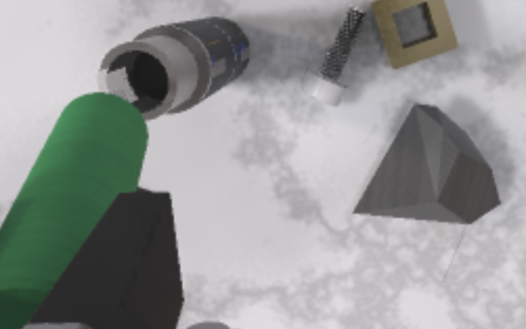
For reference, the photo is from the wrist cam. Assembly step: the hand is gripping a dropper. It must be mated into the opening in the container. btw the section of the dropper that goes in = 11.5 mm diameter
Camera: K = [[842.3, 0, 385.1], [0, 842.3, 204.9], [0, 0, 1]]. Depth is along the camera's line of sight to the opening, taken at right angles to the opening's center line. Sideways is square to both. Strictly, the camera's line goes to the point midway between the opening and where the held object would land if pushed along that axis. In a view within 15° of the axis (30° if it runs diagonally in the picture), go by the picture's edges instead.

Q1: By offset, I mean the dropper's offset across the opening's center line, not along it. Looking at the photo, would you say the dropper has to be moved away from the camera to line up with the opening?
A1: No
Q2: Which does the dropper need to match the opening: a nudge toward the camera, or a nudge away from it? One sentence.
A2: It needs a nudge toward the camera.
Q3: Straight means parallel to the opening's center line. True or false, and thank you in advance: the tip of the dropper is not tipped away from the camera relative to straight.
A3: False
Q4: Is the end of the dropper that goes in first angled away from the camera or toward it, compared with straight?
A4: away
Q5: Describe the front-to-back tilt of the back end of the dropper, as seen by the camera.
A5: Leaning toward the camera
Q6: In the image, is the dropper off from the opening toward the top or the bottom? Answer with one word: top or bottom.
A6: bottom
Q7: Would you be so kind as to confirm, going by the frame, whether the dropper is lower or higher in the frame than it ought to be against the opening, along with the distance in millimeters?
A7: Lower, 0.9 mm
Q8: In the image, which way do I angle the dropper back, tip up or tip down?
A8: Tip down
